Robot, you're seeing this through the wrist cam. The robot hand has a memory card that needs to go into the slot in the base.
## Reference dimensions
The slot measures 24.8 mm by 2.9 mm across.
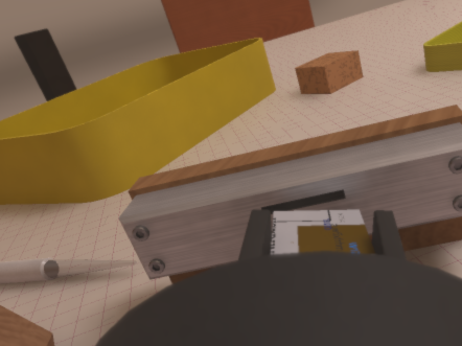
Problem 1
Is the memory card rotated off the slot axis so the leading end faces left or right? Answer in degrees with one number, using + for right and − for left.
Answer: -3
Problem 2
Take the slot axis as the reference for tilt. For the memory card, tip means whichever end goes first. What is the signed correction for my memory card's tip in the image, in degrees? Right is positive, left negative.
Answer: 3°
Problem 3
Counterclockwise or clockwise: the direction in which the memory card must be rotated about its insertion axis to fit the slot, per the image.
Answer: counterclockwise
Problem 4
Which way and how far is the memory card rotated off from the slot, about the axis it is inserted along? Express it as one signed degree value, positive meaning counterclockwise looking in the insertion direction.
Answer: -14°
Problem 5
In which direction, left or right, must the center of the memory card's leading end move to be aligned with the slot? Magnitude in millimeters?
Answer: Left, 4.0 mm
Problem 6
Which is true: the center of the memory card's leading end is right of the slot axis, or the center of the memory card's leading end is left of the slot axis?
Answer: Right
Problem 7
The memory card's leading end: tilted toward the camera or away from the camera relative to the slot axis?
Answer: Away
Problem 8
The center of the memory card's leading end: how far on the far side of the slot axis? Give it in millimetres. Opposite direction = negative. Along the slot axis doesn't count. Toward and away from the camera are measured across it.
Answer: 0.3
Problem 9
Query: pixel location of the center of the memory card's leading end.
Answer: [316, 213]
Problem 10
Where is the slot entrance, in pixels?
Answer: [303, 202]
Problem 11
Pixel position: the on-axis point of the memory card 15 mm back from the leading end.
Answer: [319, 235]
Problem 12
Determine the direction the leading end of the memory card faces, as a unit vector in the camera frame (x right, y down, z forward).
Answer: [-0.06, -0.43, 0.90]
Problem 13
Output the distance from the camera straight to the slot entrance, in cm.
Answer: 14.2 cm
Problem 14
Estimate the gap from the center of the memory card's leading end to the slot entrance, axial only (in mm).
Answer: 5.8 mm
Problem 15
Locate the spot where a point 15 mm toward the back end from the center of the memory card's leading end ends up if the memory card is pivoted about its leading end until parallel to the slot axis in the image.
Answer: [316, 240]
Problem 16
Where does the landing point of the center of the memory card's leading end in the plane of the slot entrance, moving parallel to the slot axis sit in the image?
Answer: [316, 204]
